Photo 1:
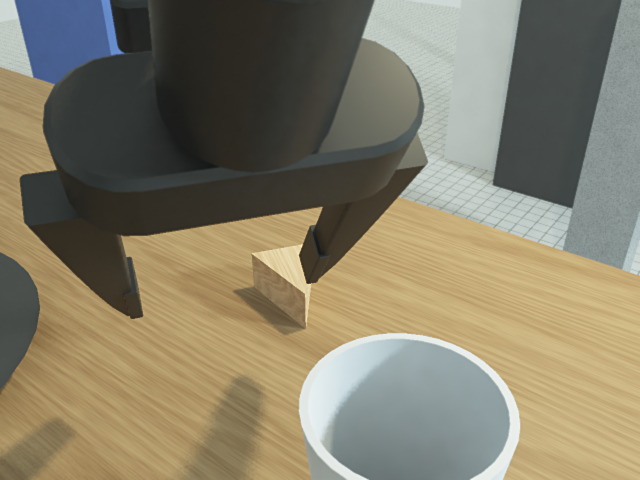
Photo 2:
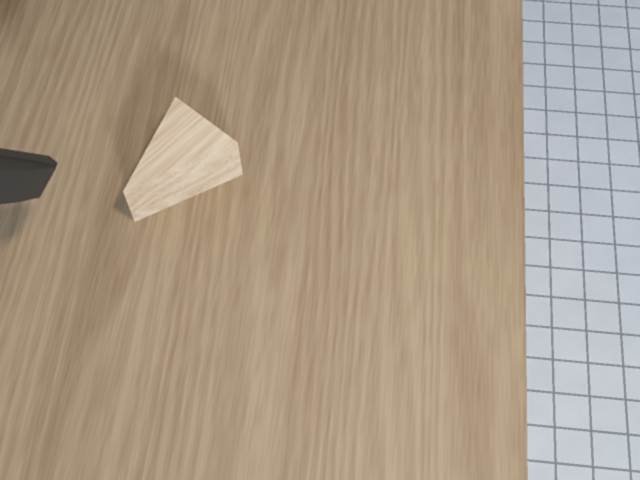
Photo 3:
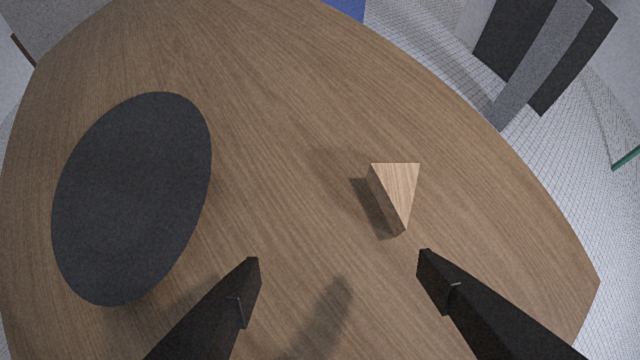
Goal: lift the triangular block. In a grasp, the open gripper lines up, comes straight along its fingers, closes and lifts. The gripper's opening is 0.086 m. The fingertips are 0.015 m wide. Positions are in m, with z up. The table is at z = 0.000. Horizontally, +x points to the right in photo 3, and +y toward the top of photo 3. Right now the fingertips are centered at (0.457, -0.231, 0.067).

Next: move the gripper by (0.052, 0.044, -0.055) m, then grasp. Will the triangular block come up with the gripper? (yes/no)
yes

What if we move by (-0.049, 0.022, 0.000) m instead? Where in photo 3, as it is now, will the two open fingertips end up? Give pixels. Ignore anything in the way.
(186, 228) and (329, 228)

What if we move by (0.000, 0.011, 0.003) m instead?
(260, 250) and (417, 243)

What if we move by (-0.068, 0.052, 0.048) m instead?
(129, 145) and (287, 131)
